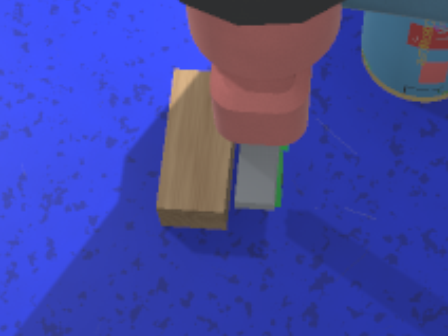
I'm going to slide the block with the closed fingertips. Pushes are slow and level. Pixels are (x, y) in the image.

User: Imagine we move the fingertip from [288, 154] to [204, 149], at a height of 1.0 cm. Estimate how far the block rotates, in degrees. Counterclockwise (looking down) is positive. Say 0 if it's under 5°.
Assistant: 0
